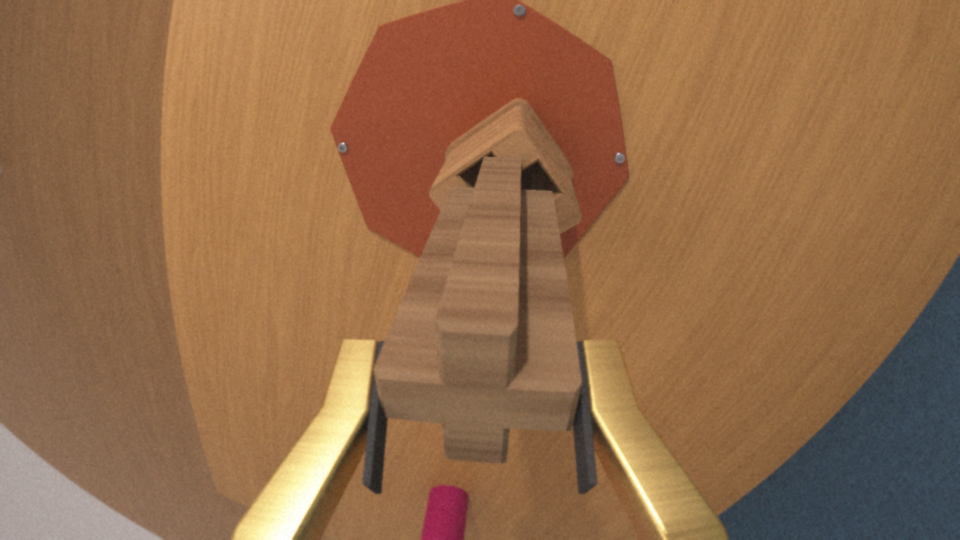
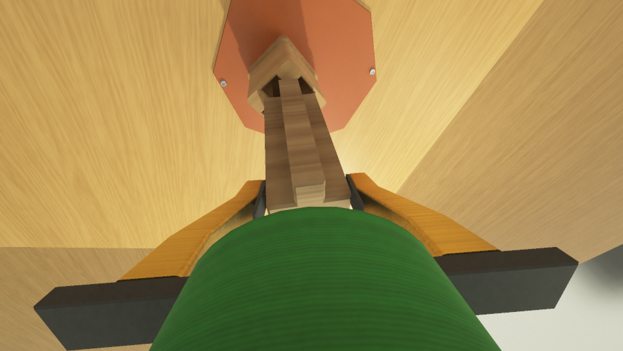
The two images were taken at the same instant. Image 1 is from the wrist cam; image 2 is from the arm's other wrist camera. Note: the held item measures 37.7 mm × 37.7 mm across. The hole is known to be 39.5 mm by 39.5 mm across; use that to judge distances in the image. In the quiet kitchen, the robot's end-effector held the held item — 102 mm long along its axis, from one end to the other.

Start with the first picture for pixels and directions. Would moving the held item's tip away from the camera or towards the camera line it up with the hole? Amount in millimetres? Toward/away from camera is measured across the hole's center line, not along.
Away, 0.6 mm

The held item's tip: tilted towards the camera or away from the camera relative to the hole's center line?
Away

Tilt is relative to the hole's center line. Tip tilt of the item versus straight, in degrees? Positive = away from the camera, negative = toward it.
+2°
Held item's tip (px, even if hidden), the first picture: [501, 204]
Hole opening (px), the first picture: [505, 205]
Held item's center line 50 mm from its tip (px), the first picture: [493, 269]
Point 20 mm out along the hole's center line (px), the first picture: [503, 228]
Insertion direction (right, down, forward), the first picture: [0.09, -0.52, 0.85]
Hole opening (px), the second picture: [287, 102]
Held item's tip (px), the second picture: [290, 103]
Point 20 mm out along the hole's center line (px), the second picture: [290, 115]
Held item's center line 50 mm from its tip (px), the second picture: [297, 143]
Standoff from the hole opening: 0.7 mm
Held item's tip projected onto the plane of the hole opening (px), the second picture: [290, 102]
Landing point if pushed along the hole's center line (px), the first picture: [501, 203]

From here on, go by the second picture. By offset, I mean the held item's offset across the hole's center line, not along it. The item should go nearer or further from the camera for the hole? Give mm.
Nearer, 0.8 mm.

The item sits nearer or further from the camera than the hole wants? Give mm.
Further, 0.8 mm.

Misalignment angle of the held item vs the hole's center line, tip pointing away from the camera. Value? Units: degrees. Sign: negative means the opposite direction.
-2

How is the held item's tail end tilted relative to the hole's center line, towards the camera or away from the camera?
Away
